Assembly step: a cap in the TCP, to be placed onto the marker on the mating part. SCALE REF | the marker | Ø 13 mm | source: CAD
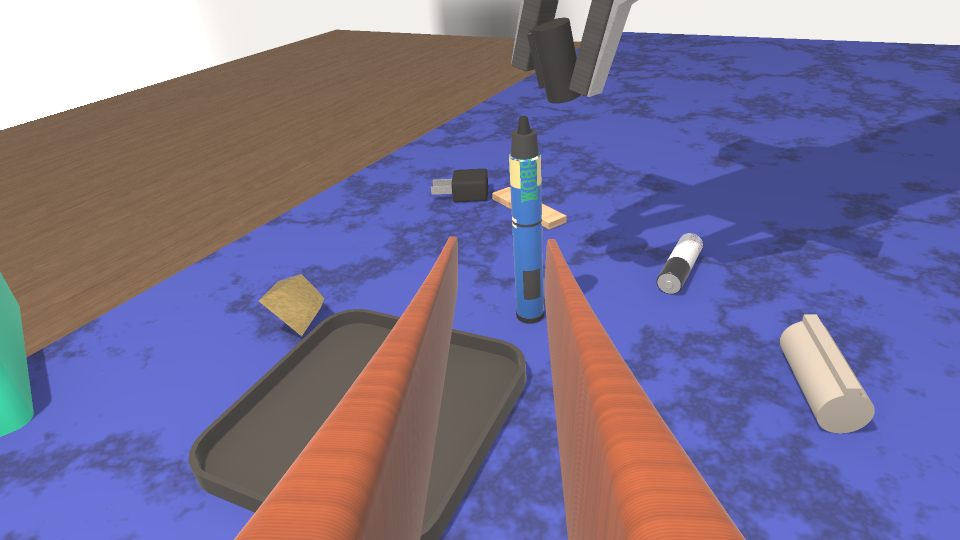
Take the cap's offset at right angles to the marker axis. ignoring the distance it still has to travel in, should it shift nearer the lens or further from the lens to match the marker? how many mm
nearer the lens, 23.6 mm
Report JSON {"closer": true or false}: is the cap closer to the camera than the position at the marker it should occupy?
{"closer": false}
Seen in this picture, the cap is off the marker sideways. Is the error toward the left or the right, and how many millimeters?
Toward the right, 19.7 mm
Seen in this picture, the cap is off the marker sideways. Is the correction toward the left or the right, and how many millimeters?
Toward the left, 19.7 mm
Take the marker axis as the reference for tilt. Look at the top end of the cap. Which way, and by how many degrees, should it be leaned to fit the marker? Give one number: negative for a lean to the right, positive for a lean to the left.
-11°
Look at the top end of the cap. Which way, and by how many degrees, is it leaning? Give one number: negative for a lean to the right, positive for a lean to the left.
+11°
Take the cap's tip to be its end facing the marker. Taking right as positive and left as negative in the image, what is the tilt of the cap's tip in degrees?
11°
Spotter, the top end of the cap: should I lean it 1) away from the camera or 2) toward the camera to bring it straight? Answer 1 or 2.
1
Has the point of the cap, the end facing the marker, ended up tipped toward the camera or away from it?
Away from it
